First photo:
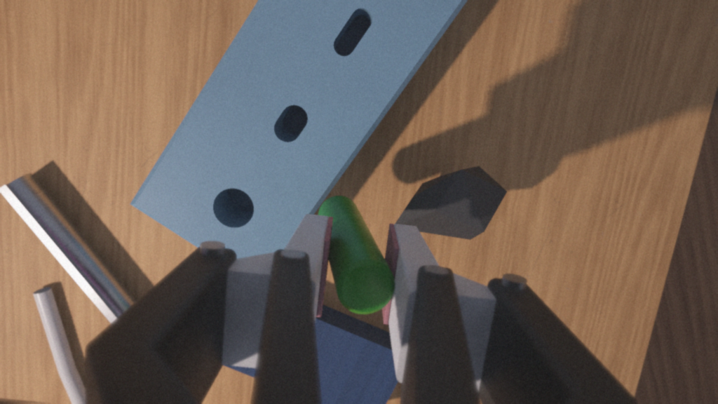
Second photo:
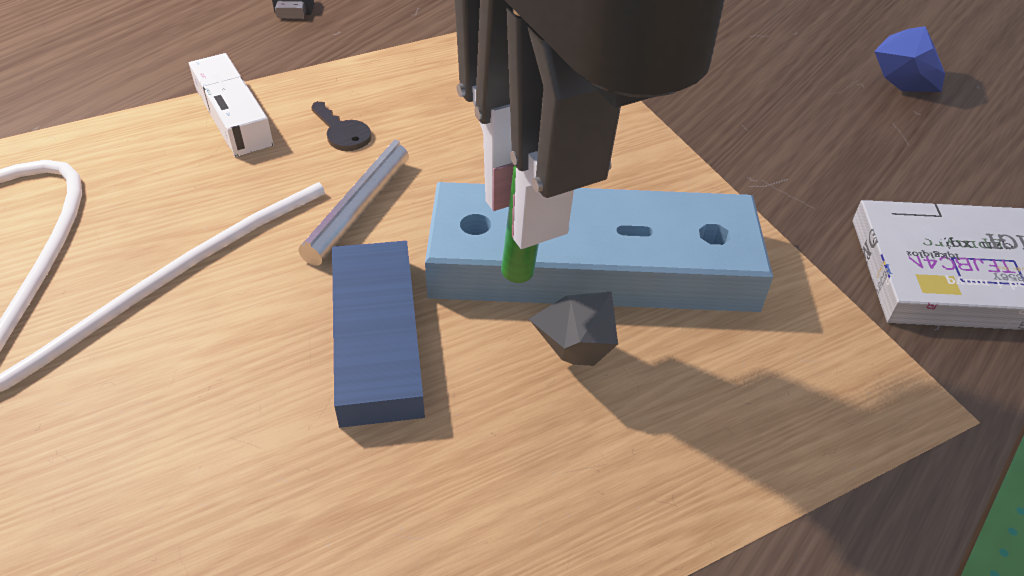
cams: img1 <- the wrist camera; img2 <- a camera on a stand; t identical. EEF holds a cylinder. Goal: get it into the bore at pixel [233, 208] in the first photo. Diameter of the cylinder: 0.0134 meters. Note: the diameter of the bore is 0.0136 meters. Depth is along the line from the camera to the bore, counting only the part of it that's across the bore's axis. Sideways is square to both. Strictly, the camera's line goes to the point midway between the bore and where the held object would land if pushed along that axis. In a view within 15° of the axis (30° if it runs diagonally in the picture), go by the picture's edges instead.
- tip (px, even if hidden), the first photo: (338, 214)
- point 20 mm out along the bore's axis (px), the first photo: (218, 225)
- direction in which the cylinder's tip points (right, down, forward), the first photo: [-0.14, -0.26, 0.96]
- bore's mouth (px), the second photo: (475, 224)
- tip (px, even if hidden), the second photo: (517, 271)
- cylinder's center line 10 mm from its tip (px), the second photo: (519, 256)
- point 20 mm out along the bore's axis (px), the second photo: (475, 188)
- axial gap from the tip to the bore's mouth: 1.8 mm
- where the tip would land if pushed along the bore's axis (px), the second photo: (517, 274)
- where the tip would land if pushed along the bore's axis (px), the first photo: (338, 212)
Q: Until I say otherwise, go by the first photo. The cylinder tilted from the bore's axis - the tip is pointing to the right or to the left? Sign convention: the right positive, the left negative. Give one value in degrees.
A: -8
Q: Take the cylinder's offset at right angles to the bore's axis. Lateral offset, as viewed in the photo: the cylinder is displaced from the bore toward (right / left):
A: Right
